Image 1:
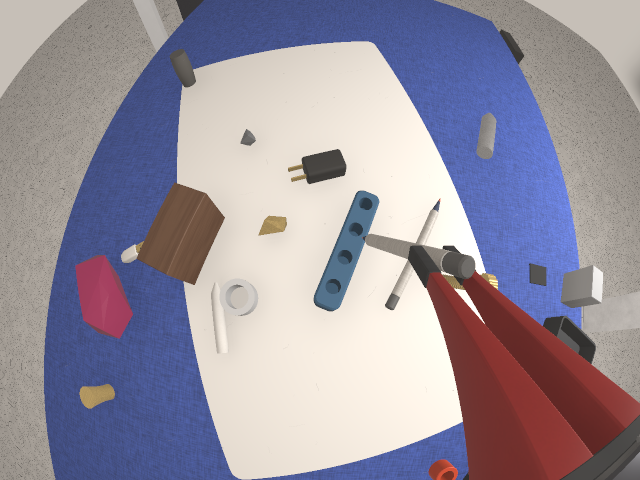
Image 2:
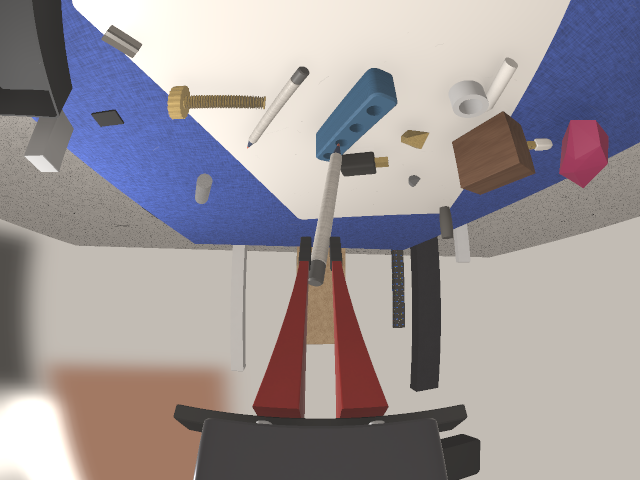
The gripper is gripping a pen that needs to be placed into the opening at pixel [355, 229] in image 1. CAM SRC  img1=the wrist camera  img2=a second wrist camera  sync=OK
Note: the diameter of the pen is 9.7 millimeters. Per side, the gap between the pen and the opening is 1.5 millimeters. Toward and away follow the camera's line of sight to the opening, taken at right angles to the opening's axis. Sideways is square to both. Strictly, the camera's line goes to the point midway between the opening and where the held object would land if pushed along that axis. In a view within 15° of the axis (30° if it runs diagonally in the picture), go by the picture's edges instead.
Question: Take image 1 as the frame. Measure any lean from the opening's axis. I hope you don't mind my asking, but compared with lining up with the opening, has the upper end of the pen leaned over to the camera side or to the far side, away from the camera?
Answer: Camera side
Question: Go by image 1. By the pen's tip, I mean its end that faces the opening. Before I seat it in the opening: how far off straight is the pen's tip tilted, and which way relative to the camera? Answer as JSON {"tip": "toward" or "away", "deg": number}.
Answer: {"tip": "away", "deg": 16}
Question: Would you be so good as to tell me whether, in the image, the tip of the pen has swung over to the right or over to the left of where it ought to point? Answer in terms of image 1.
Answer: It has swung 18° over to the left.
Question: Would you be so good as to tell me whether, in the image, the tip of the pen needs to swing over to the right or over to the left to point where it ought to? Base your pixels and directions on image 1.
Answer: It needs to swing 18° over to the right.
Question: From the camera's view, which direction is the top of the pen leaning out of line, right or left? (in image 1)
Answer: Right
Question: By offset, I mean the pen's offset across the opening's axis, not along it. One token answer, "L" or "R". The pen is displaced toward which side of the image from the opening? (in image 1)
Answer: R
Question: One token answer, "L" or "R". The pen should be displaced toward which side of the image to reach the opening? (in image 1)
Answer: L
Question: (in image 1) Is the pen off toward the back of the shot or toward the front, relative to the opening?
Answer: Toward the front
